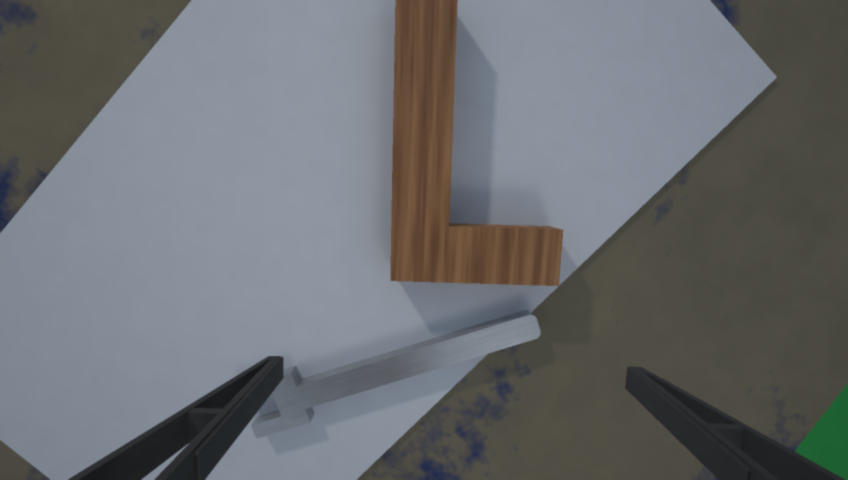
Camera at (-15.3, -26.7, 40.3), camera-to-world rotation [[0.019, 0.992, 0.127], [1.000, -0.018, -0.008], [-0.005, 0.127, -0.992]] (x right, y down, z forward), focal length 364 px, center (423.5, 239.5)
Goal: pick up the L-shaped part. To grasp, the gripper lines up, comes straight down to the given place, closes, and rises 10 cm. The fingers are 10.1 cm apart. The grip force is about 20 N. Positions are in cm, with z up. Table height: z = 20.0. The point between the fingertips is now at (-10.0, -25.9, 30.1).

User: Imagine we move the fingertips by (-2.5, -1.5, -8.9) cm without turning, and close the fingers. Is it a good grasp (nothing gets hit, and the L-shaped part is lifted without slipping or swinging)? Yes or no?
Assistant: No
